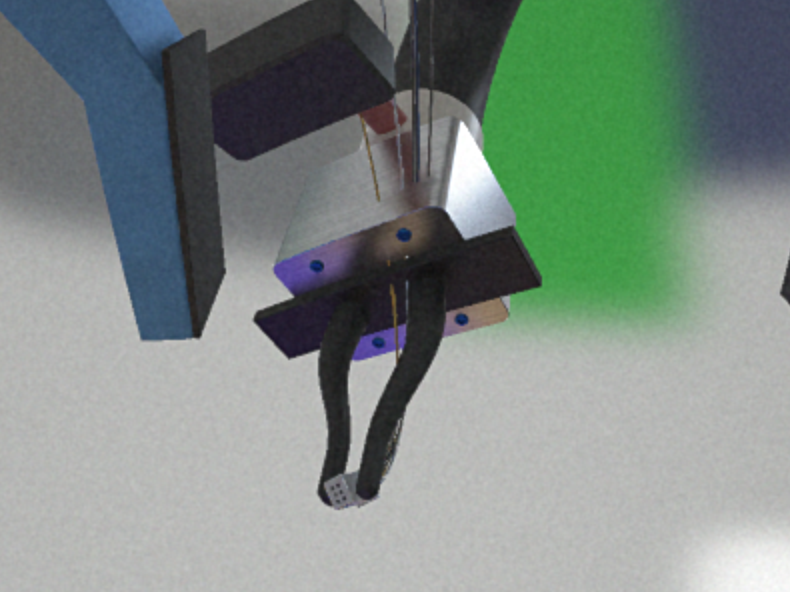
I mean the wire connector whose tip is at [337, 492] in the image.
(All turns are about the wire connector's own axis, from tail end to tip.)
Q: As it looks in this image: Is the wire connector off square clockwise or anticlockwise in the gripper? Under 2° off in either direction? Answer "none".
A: Anticlockwise

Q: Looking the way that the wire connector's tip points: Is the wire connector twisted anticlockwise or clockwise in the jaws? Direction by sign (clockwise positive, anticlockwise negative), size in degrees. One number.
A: +15
